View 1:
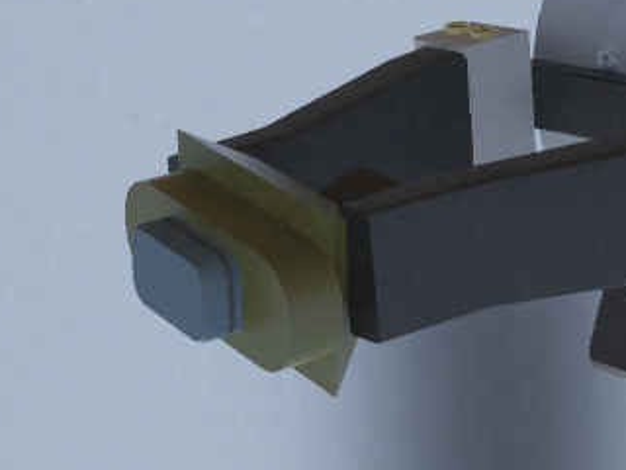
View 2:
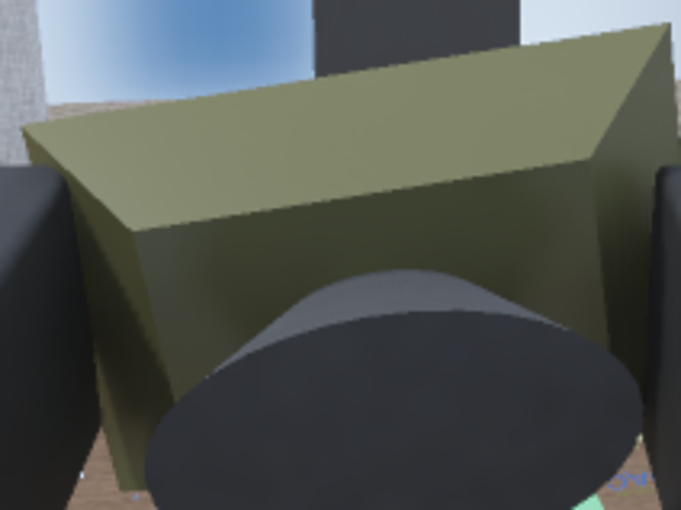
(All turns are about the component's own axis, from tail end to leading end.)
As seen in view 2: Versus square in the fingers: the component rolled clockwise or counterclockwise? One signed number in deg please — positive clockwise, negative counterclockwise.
-8.3
